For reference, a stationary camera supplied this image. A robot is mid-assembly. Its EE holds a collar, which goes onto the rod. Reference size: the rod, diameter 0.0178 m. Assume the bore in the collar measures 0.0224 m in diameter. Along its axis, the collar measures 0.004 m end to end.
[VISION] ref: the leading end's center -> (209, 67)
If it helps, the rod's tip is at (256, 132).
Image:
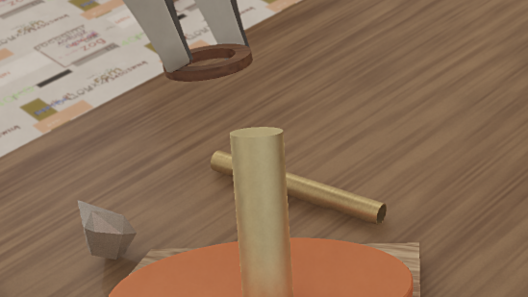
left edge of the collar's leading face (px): (164, 74)
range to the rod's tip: 31.8 cm
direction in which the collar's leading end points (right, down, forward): [0.10, 0.89, 0.44]
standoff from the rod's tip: 15 mm
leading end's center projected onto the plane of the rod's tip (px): (212, 105)
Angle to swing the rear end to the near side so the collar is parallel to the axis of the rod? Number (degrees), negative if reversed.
-9
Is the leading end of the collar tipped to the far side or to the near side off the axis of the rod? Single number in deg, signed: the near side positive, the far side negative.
-9
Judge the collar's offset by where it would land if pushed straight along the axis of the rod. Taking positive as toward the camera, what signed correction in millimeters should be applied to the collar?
+61 mm
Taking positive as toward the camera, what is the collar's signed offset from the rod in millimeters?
-61 mm
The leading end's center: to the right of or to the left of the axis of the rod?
left
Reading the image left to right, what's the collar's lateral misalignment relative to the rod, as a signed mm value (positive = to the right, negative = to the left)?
-15 mm
